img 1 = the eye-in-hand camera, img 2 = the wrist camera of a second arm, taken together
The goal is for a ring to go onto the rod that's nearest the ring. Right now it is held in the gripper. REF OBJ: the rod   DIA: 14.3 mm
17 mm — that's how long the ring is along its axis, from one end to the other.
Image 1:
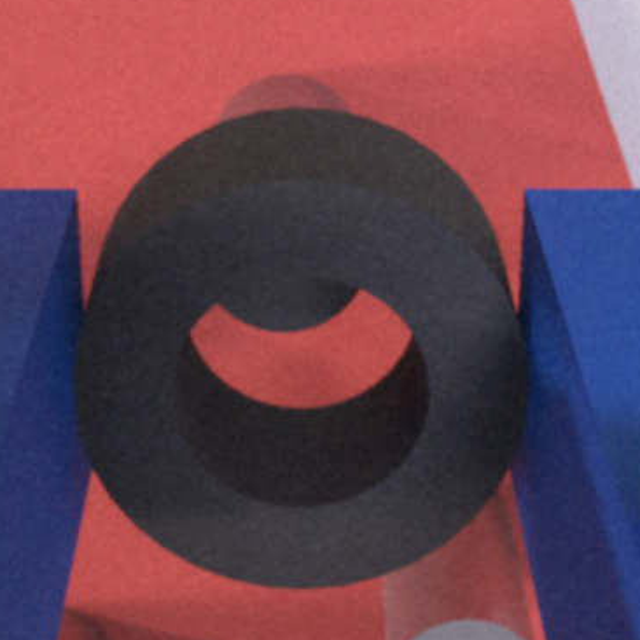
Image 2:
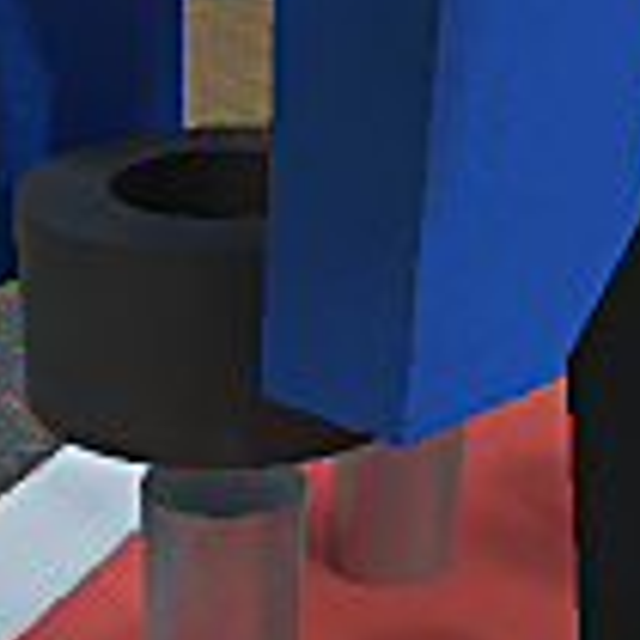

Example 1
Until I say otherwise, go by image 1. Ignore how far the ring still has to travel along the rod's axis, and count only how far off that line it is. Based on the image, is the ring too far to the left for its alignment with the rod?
No
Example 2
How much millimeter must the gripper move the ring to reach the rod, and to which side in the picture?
1.5 mm to the left
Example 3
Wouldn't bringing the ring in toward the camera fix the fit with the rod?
Yes
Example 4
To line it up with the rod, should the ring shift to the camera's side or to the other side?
the camera's side
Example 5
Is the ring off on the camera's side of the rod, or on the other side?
the other side
